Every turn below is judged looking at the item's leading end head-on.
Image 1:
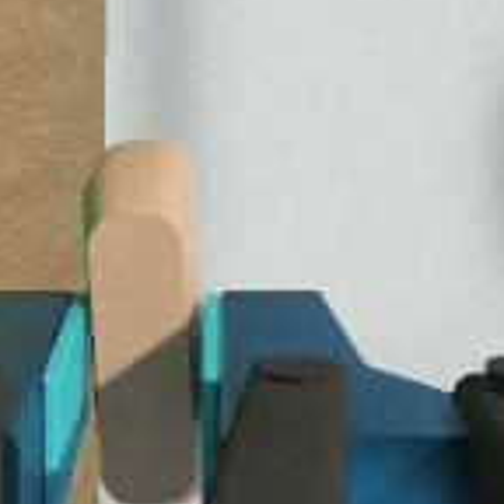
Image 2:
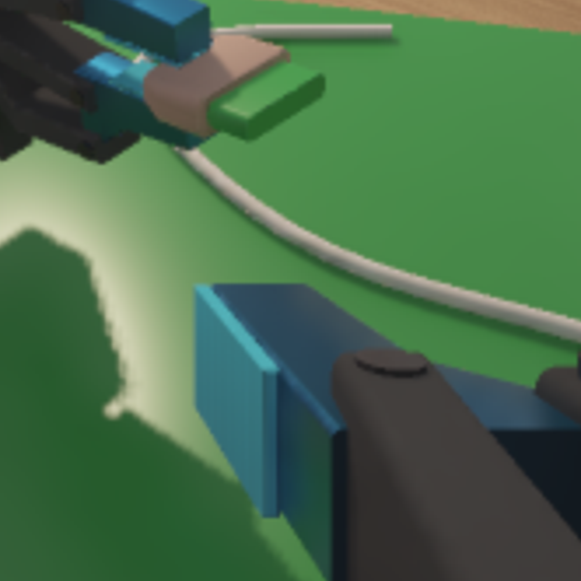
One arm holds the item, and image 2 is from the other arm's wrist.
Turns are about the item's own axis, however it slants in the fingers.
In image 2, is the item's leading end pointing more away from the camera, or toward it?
Toward
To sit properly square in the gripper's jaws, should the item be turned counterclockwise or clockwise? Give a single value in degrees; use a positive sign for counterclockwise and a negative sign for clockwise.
3.8
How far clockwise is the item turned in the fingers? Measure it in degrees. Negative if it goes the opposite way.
3.8
